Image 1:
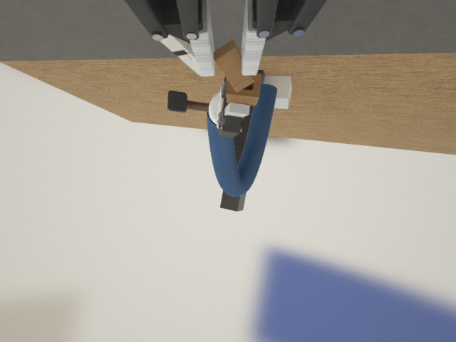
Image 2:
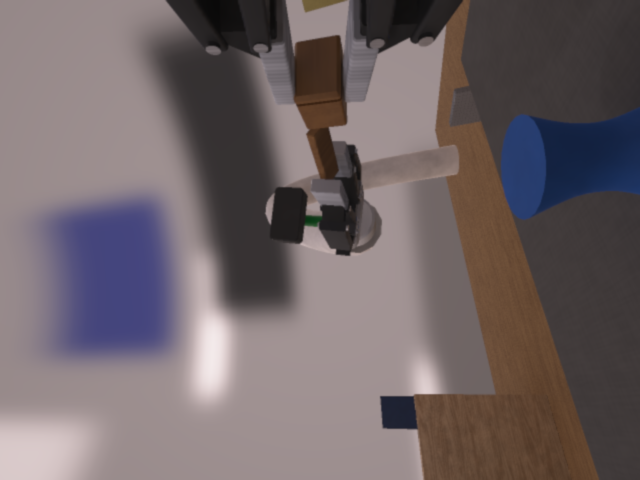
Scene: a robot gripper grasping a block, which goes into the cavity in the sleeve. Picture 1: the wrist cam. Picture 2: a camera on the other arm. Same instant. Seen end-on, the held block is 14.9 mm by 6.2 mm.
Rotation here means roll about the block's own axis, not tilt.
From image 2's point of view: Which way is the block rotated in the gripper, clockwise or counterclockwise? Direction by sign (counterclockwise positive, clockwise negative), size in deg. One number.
-21

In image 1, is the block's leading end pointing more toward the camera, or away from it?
Away
